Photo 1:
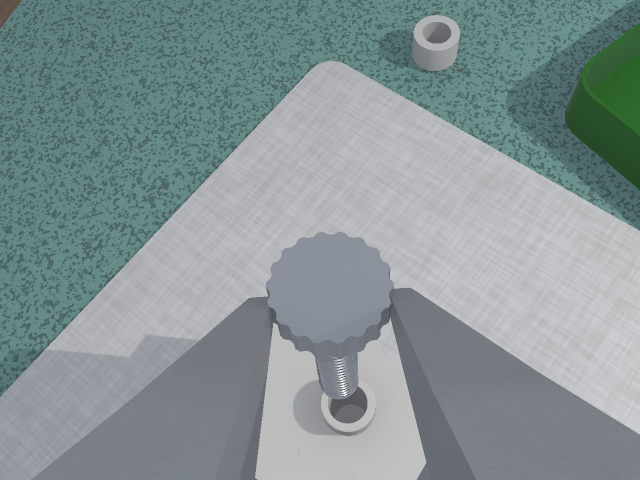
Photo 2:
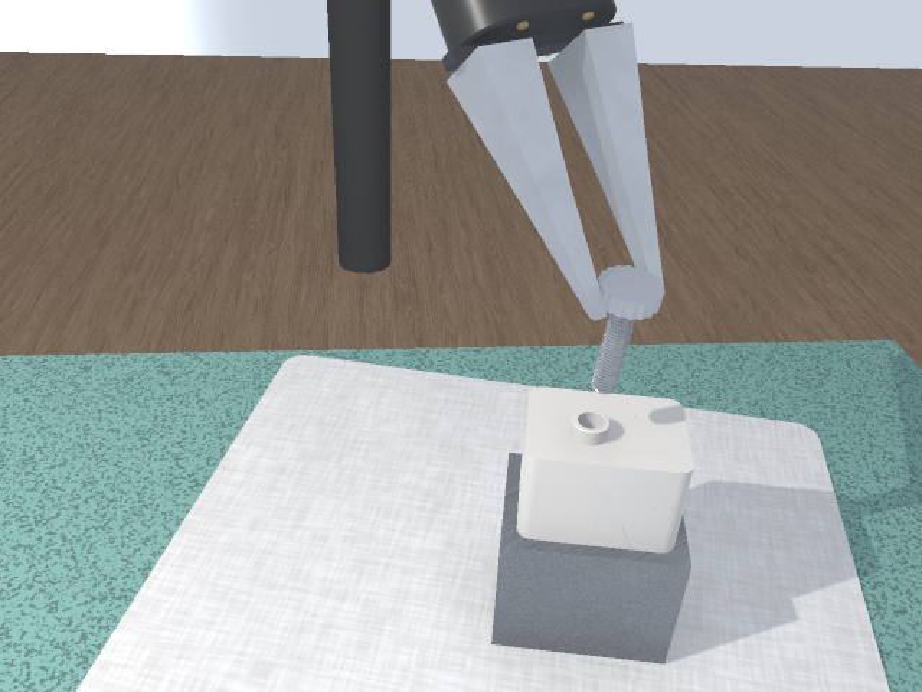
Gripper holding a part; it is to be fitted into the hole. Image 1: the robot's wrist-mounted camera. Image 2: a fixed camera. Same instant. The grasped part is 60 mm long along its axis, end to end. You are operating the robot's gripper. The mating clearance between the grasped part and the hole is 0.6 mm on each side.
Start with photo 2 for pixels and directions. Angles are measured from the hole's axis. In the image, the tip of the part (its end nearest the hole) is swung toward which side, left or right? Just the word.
left
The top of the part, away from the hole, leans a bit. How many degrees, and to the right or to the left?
4° to the right
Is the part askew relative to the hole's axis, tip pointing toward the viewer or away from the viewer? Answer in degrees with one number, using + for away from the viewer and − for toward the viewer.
+6
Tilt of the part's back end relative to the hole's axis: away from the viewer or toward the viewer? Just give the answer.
toward
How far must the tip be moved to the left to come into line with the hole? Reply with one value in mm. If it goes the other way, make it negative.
+2.8
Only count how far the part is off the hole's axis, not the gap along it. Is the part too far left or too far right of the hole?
right
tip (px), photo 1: (338, 381)
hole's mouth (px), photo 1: (347, 403)
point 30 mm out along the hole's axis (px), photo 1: (343, 382)
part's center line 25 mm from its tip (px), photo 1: (335, 347)
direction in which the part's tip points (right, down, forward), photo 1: [0.06, 0.54, 0.84]
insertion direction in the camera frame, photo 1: [0.08, 0.42, 0.90]
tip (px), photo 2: (603, 386)
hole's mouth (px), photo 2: (591, 420)
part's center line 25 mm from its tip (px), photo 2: (614, 346)
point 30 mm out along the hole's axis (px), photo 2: (599, 370)
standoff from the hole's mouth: 21.8 mm
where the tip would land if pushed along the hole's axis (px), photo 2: (596, 422)
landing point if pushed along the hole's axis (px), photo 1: (342, 396)
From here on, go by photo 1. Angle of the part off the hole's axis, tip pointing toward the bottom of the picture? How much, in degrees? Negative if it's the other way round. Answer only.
+8
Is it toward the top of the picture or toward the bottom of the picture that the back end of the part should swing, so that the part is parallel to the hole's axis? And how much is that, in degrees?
down, 8°
